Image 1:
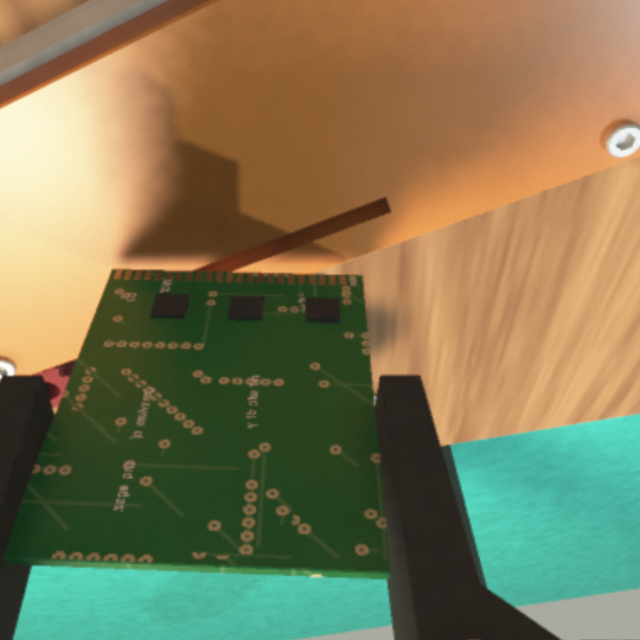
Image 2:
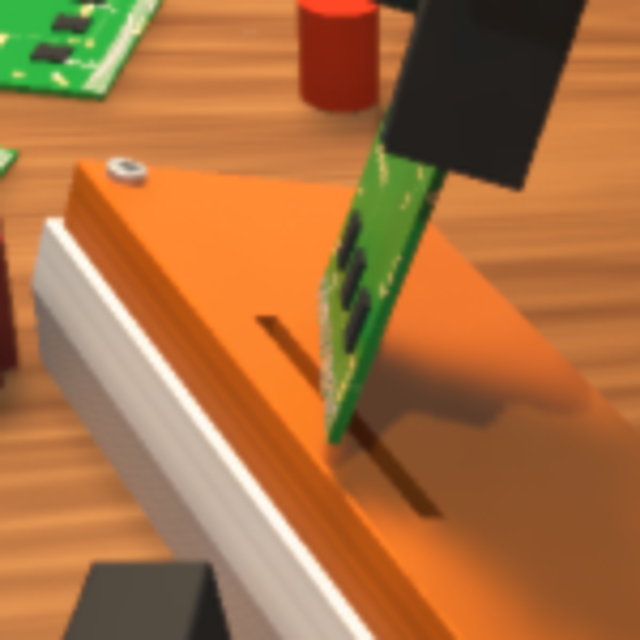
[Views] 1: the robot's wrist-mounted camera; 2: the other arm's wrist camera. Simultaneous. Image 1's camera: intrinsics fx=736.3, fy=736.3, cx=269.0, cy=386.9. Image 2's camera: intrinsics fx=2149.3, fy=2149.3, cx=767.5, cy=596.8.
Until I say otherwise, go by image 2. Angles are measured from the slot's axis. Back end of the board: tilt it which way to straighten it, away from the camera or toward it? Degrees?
Toward the camera, 3°
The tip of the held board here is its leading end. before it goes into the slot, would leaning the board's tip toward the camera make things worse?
yes
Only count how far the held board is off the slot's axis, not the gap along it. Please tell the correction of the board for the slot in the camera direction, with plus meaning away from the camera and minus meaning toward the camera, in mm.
-4.9 mm
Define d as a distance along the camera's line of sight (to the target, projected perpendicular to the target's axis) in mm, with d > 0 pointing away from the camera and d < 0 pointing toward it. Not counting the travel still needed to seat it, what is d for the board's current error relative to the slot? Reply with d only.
4.9
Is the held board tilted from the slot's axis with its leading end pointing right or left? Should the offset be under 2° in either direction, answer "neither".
Left
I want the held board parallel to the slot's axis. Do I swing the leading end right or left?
Right
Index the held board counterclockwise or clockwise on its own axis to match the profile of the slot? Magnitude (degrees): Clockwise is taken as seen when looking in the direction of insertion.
24° counterclockwise
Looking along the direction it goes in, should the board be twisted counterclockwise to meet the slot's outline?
Yes.
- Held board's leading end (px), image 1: (236, 274)
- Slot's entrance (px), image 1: (264, 251)
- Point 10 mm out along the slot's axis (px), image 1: (263, 282)
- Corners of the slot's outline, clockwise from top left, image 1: (147, 287), (385, 196), (391, 212), (156, 299)
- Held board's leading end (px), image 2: (326, 364)
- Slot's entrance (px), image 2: (344, 411)
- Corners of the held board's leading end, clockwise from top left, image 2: (316, 293), (327, 297), (338, 445), (325, 441)
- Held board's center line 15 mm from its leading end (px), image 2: (366, 262)
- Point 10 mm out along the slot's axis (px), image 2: (364, 343)
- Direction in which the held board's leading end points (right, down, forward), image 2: [-0.42, 0.83, 0.38]
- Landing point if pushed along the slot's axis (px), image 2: (319, 387)
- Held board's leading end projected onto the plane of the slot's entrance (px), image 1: (237, 264)
